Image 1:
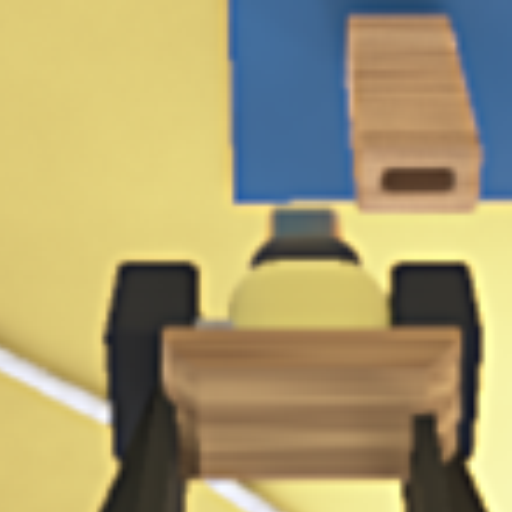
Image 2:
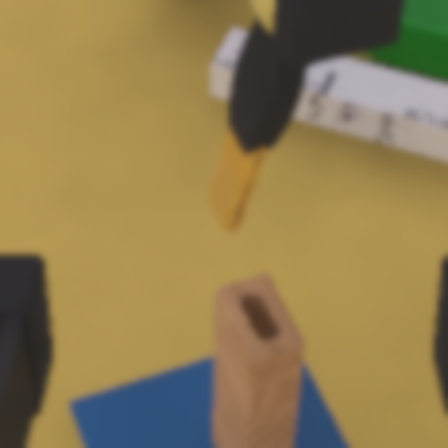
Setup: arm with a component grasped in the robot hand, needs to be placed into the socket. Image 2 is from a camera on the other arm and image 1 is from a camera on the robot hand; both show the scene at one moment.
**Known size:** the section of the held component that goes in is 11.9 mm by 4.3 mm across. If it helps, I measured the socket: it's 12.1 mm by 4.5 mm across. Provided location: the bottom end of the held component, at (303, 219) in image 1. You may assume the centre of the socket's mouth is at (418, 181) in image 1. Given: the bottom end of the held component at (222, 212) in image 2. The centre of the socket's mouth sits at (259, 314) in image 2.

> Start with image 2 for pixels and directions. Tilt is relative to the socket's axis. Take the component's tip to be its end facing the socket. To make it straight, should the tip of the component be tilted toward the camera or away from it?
The tip should be tilted 6° away from the camera.

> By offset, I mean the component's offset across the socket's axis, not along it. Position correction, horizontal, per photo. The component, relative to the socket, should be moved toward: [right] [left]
Right

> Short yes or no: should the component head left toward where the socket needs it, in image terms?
No

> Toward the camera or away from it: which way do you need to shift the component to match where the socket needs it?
Toward

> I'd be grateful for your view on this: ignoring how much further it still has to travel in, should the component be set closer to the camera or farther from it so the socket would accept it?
closer

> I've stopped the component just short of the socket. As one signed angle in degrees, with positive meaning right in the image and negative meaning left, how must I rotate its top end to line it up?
-13°

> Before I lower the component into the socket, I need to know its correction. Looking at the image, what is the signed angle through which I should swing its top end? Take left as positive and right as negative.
13°

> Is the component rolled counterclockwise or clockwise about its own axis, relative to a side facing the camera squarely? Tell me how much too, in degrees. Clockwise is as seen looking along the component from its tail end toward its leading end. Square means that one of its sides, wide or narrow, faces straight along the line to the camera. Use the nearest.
counterclockwise, 35°

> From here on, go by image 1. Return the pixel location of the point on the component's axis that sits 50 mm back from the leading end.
(307, 323)

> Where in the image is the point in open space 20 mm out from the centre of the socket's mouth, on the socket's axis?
(428, 244)

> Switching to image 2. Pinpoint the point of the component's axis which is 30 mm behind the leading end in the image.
(263, 91)

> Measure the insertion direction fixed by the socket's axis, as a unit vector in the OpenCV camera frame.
[-0.03, 0.62, 0.78]

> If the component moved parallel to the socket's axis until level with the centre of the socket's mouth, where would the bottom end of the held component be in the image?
(222, 249)

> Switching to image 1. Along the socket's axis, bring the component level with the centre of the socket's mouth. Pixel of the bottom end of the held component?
(303, 186)
